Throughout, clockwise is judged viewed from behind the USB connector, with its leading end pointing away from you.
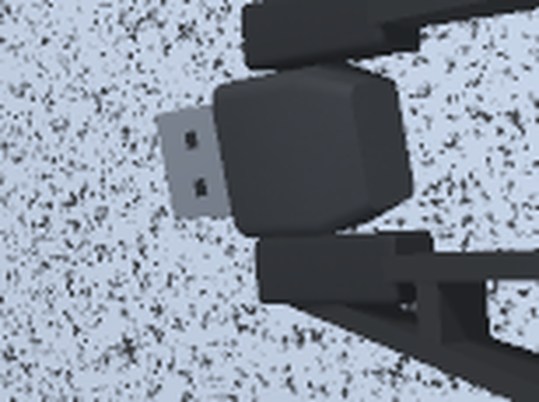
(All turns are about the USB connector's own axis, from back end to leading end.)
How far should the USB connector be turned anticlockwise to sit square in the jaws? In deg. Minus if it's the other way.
-10.3
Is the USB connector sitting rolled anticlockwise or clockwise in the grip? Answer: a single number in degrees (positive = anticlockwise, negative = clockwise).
10.3
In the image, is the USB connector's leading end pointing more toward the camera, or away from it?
Away
